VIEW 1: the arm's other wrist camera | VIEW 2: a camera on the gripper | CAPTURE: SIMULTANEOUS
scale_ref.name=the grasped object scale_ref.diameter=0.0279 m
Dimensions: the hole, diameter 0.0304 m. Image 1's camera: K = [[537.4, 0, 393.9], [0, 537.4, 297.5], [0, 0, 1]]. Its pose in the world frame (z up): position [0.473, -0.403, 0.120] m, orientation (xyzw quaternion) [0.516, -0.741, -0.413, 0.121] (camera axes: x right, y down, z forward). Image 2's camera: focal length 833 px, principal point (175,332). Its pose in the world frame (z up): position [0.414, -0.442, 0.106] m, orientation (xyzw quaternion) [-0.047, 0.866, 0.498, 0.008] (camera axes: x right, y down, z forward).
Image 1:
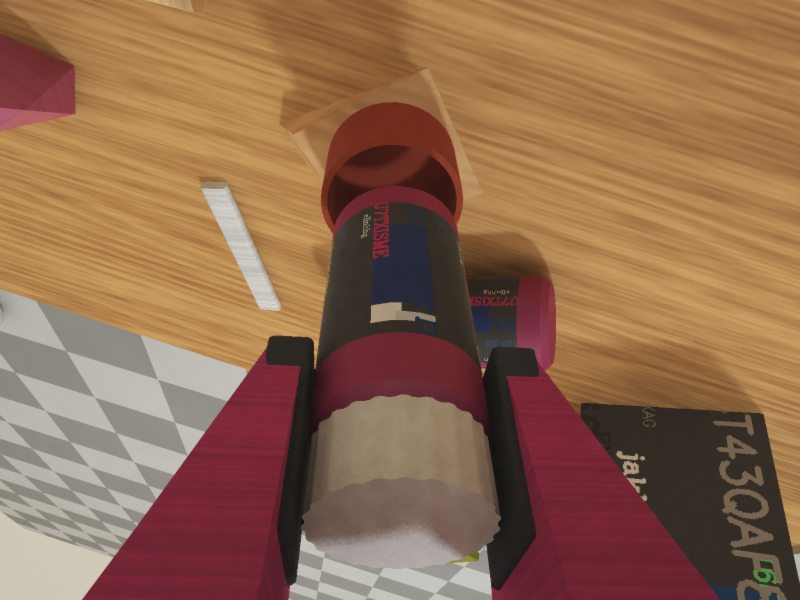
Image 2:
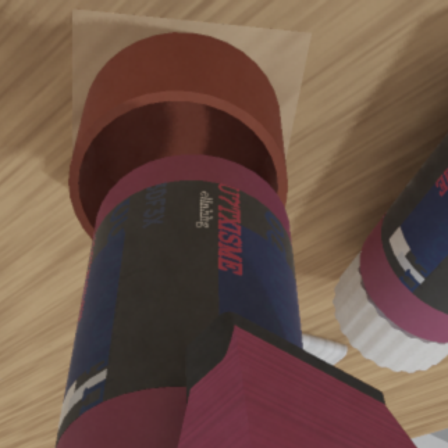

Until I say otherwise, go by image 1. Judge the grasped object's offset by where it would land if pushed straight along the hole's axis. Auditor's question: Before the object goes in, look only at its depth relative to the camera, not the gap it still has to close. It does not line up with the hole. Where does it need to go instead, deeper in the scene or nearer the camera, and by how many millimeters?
Nearer the camera, 2.5 mm
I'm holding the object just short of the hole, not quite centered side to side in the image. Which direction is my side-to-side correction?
Leftward.
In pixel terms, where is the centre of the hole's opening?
(392,205)
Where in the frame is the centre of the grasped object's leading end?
(395,235)
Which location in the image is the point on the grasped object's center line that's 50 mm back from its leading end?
(398,422)
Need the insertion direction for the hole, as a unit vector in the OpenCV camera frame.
[-0.01, -0.67, 0.74]
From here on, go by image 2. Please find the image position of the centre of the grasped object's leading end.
(192,231)
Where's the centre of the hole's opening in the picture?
(177,192)
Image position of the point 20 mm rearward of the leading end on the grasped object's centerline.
(189,324)
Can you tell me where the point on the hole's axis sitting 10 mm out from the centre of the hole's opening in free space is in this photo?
(175,231)
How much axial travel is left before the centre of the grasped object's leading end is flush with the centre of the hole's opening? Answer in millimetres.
9.0 mm
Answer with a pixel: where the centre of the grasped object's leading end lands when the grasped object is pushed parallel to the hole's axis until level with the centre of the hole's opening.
(193,196)
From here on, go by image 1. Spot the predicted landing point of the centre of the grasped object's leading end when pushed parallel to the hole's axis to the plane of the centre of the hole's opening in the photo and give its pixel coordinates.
(395,213)
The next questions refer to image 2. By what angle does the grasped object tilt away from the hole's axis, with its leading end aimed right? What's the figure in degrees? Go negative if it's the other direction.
0
